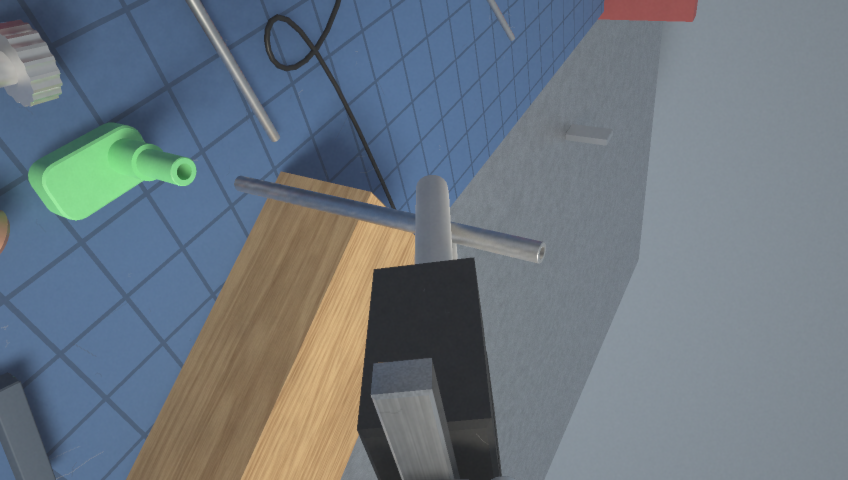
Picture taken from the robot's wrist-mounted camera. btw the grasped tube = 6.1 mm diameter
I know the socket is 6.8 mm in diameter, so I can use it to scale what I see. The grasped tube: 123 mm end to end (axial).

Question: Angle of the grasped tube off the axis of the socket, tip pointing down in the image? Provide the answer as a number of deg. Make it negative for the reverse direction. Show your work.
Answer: Tip at (240, 183)
50 mm back along its center line: (338, 206)
If it were straight, that would be at (339, 208)
The difference has a component of 2.3 px up in the image
At about 2.92 px/mm, that's 2.3 / 2.92 = 0.8 mm
Its tail end leans asin(0.8 / 50) = 1° that way, so its tip points down in the image
Final answer: +1

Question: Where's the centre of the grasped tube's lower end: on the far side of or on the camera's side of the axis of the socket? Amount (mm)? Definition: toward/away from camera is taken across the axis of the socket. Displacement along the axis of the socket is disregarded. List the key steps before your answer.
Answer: Tip at (240, 183), socket at (184, 171)
Gap along the axis ≈ 27.2 mm
Pushed straight in, it lands at (195, 172)
Its miss has a component of 11.1 px away from the camera
Scale that way ≈ 2.14 px/mm
Offset = 11.1 / 2.14 = 5.2 mm
Final answer: far side, 5.2 mm

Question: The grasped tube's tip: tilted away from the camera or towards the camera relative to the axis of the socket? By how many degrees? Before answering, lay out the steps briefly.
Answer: If it were straight, the grasped tube would be seen about 42° from end-on
It's seen about 41° from end-on
Its tail end leans 42 - 41 = 1° towards the camera, so its tip points away from the camera
Final answer: away, 1 degree
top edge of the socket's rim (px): (186, 163)
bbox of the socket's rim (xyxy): [176, 163, 191, 180]
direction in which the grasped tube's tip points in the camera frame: [-0.83, -0.21, 0.51]
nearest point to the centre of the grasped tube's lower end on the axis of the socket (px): (229, 183)
